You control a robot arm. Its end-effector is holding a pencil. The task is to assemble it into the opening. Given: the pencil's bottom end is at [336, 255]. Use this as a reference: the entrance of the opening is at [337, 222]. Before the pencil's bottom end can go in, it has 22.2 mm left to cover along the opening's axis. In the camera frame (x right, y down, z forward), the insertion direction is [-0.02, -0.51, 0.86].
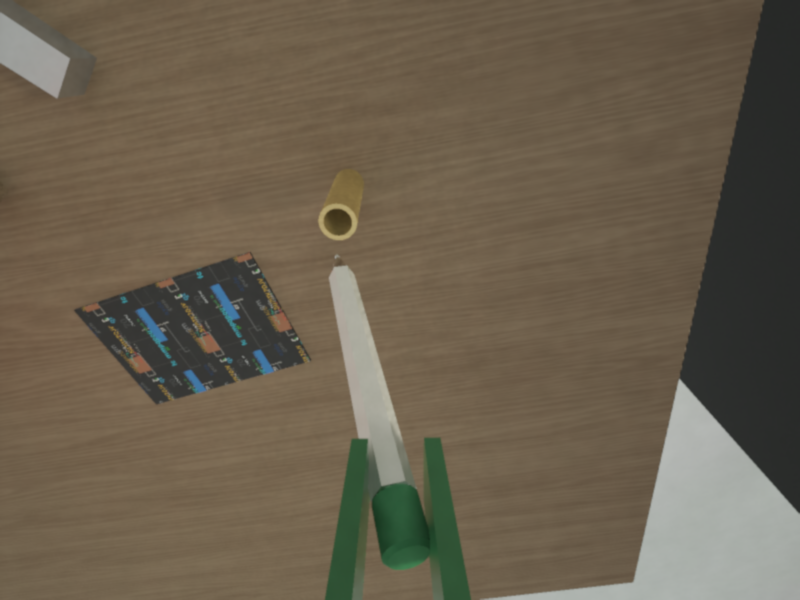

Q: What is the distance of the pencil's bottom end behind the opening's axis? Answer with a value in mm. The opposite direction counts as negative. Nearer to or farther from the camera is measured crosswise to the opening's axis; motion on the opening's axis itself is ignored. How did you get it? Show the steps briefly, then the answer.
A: Leading end at [336, 255], opening at [337, 222]
Gap along the axis ≈ 22.2 mm
Pushed straight in, it lands at [341, 237]
Its miss has a component of 13.5 px away from the viewer
Scale that way ≈ 1.83 px/mm
Offset = 13.5 / 1.83 = 7.4 mm
Final answer: +7.4

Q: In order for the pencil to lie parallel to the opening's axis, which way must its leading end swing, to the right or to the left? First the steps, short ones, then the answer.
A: Leading end at [336, 255]
50 mm back along its center line: [350, 315]
If it were straight, that would be at [322, 313]
The difference has a component of 28.4 px to the right
At about 2.74 px/mm, that's 28.4 / 2.74 = 10.4 mm
Its rear end leans asin(10.4 / 50) = 12° that way, so its leading end points to the left
Final answer: right

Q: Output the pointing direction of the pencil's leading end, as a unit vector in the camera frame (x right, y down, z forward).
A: [-0.23, -0.53, 0.82]

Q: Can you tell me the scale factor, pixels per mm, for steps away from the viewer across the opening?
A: 1.9

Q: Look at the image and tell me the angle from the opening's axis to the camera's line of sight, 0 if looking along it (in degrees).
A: 21 deg

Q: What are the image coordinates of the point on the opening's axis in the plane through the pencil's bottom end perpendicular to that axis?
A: [332, 239]
